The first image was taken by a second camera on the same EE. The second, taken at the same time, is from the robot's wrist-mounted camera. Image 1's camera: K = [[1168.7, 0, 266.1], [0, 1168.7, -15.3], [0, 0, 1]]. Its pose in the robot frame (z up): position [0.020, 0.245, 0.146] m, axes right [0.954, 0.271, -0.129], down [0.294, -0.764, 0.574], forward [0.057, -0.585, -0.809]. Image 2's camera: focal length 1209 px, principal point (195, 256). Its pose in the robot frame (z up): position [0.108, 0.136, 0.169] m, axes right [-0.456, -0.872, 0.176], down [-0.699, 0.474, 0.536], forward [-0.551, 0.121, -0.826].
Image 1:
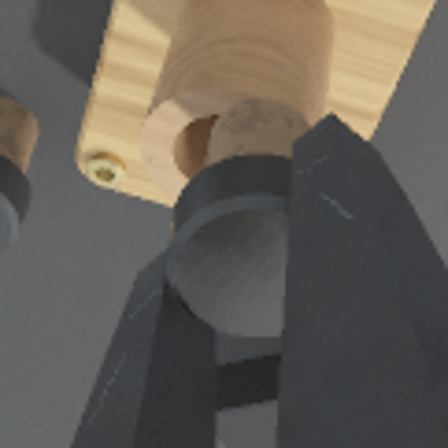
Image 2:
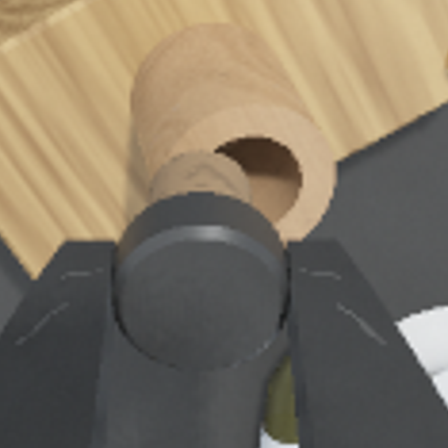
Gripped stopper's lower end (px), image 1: (261, 141)
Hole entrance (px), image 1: (228, 157)
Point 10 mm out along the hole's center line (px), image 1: (214, 217)
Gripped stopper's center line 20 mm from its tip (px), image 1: (259, 254)
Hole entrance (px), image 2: (247, 186)
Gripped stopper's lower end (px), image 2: (200, 194)
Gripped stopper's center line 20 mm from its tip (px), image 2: (200, 289)
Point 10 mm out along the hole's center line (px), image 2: (265, 228)
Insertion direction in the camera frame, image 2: [-0.18, -0.54, 0.83]
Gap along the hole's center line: 1.2 mm
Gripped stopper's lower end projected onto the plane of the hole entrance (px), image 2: (198, 189)
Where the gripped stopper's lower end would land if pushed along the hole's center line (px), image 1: (263, 134)

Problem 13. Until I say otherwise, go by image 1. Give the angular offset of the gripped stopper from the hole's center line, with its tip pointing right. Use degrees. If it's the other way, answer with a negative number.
-5.5

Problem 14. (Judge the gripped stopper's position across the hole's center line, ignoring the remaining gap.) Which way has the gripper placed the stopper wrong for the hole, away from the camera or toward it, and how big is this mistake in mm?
Toward the camera, 5.0 mm.

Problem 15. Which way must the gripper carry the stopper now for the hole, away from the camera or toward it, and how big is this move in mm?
Away from the camera, 5.0 mm.

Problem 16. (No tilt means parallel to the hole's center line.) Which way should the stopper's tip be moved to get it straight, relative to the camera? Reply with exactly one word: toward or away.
toward

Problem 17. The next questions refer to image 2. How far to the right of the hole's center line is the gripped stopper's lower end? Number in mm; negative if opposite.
-5.7

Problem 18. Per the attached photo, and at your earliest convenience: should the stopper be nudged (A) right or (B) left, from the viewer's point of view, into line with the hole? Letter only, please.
A
